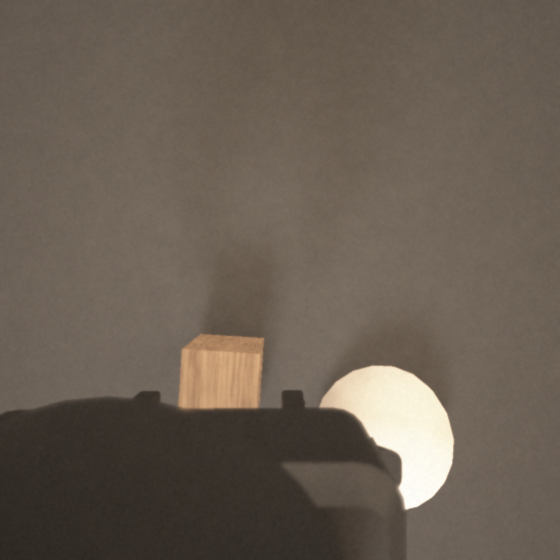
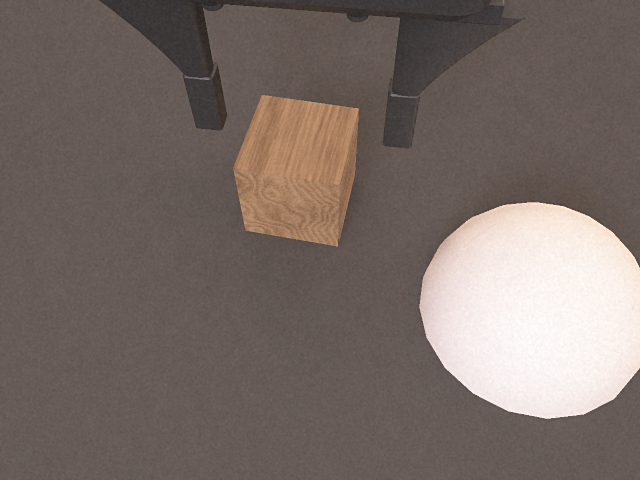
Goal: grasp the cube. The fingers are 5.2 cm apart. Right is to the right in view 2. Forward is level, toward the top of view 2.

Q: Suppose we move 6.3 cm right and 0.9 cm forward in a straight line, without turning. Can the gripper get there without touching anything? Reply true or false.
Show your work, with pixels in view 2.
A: Path of the gripper's tip: (303, 130) to (493, 110)
Height above the table: 4.1 cm to 4.1 cm
Nothing is in the way.
Answer: true
